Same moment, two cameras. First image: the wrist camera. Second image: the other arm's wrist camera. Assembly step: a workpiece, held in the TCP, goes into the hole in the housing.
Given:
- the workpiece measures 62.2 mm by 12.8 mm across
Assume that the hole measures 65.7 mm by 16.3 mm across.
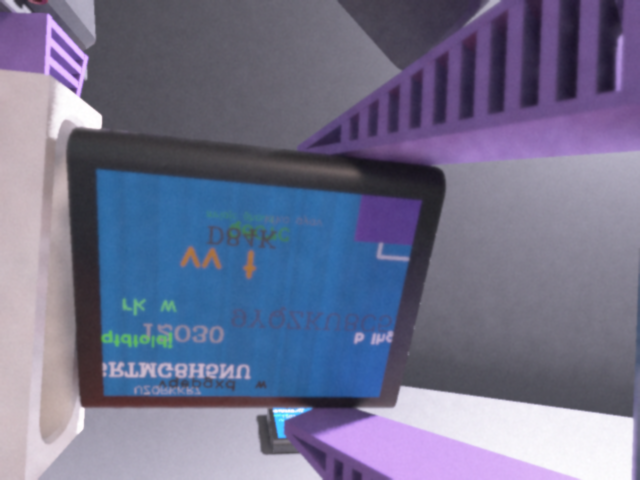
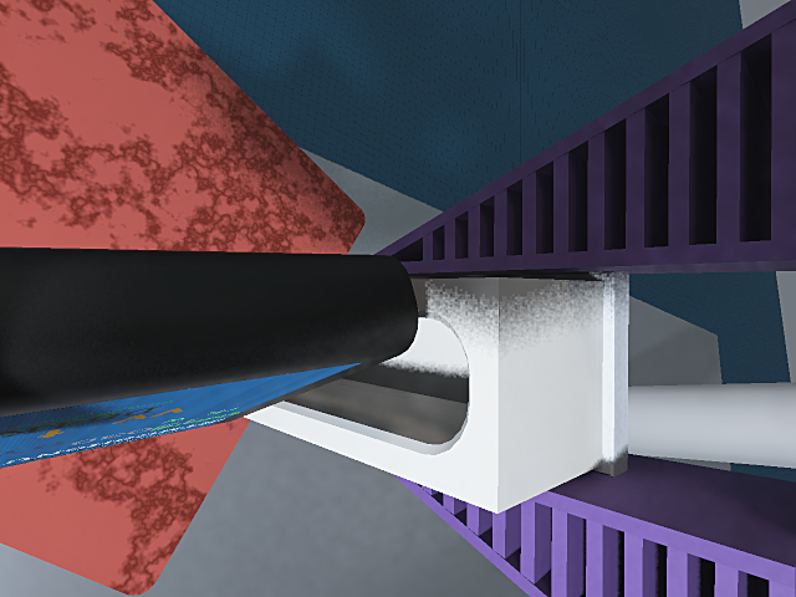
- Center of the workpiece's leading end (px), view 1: [85, 277]
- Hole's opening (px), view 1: [68, 276]
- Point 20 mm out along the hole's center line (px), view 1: [166, 280]
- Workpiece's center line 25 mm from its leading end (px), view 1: [207, 284]
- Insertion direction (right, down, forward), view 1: [-0.99, -0.05, -0.15]
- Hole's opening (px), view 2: [308, 361]
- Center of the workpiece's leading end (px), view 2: [288, 356]
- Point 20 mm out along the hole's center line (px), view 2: [187, 374]
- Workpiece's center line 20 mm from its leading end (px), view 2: [158, 372]
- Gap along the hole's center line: 3.7 mm
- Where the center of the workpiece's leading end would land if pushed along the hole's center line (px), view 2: [308, 354]
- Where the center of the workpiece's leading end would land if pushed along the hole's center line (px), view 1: [66, 277]

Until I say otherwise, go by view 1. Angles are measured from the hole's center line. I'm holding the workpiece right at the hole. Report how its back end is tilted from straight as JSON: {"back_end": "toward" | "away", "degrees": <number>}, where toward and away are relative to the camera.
{"back_end": "away", "degrees": 2}

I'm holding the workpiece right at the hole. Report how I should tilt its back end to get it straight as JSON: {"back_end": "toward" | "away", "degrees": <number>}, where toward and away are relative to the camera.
{"back_end": "toward", "degrees": 2}

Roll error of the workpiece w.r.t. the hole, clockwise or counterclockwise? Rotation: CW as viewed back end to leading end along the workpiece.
Counterclockwise

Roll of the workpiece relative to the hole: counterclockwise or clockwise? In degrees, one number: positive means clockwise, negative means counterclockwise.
-19

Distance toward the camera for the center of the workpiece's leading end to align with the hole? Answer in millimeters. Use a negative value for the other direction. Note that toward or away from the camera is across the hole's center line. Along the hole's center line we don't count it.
-1.2

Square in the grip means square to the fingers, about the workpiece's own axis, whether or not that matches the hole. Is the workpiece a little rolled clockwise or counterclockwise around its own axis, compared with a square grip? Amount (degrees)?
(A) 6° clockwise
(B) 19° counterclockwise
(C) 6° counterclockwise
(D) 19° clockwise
B

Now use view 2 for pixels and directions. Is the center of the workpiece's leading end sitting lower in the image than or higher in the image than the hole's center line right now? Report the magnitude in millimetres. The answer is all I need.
1.2 mm higher

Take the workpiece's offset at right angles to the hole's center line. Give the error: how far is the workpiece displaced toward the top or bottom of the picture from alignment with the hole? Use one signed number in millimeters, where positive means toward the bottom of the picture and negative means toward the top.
-1.2 mm
